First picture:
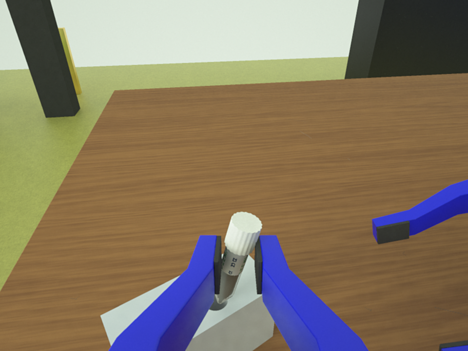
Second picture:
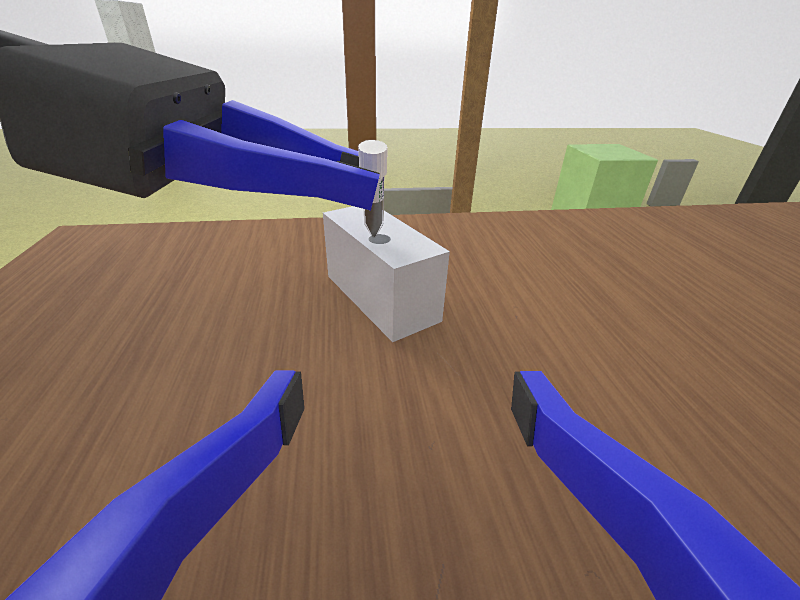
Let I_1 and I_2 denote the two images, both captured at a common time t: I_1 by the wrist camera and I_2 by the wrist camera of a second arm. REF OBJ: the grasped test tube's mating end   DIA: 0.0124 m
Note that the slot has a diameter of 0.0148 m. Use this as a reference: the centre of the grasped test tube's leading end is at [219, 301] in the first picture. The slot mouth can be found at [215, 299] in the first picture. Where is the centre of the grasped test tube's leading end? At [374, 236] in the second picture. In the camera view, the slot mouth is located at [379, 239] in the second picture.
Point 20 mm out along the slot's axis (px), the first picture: [214, 277]
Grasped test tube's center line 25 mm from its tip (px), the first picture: [229, 272]
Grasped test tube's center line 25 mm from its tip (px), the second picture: [373, 204]
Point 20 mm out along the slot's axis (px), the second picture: [379, 210]
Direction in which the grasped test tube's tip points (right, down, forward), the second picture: [-0.04, 0.67, 0.74]
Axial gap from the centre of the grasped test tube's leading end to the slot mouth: 3.0 mm
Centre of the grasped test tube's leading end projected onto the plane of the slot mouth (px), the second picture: [374, 240]
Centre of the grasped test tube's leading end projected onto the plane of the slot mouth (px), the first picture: [219, 304]

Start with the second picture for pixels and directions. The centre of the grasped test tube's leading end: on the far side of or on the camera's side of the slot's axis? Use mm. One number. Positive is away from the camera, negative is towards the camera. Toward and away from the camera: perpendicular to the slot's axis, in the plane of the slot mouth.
-2.4

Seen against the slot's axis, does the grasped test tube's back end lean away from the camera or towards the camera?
Towards

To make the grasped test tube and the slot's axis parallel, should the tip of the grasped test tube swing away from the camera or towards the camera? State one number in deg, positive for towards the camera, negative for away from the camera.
+14

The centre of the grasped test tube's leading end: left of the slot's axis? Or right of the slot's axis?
Left

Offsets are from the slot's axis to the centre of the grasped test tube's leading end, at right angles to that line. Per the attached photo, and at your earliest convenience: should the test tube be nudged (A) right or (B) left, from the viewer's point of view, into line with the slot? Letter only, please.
A

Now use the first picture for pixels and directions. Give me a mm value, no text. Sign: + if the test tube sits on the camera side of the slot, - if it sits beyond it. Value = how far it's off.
3.7
